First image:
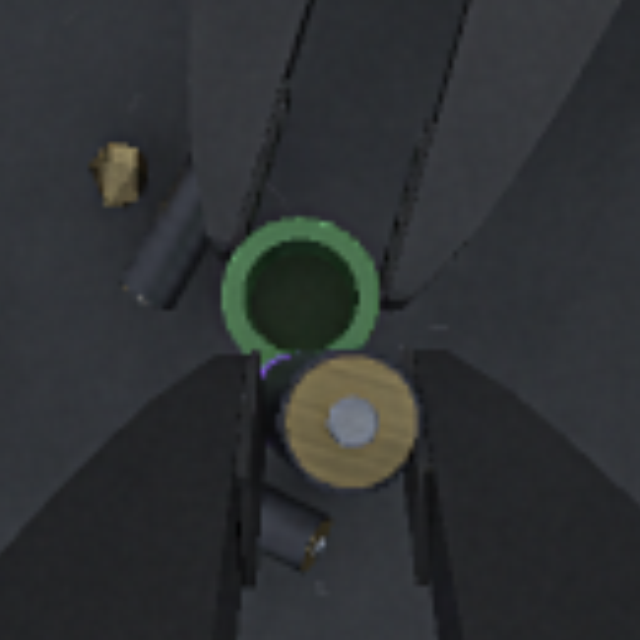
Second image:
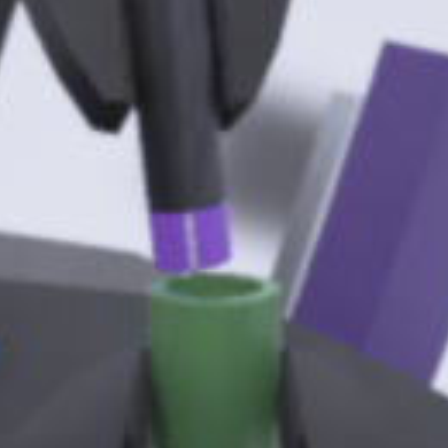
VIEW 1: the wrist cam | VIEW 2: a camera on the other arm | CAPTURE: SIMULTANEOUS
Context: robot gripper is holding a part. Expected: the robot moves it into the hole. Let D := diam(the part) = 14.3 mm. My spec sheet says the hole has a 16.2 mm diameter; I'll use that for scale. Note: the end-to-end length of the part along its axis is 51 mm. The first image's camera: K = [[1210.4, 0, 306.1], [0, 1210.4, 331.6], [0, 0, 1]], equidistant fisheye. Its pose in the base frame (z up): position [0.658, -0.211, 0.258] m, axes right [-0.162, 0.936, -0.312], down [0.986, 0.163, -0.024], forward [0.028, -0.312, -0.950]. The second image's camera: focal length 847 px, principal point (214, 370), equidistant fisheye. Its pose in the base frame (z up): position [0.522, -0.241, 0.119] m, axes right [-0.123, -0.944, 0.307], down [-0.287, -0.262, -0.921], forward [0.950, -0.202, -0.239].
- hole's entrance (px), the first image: (300, 296)
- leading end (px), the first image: (297, 405)
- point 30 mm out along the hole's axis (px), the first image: (300, 286)
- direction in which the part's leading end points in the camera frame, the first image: [-0.11, 0.03, 0.99]
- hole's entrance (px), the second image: (214, 285)
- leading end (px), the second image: (193, 262)
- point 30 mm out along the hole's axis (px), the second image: (214, 103)
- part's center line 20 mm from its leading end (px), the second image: (181, 154)
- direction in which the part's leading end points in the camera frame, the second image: [0.10, 0.92, 0.37]
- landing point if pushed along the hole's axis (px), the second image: (193, 267)
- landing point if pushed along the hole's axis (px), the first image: (298, 404)
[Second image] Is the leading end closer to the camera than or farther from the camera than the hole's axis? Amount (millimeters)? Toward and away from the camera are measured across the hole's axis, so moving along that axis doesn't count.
15 mm farther
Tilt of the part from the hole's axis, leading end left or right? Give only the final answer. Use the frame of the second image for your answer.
right
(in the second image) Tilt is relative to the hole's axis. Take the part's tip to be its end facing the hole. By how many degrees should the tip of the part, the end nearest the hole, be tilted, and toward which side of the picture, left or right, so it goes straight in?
6° to the left
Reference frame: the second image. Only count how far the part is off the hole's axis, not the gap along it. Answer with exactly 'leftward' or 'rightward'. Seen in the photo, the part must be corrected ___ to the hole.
rightward
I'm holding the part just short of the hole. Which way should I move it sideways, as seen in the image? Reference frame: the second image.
Right.
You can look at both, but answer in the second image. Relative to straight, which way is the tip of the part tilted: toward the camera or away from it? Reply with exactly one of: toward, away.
away
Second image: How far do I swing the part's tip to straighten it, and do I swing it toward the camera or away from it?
3°, toward the camera
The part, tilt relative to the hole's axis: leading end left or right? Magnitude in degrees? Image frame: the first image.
6 deg left
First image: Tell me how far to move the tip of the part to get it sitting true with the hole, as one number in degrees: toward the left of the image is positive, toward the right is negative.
-6°
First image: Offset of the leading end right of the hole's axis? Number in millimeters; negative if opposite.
0
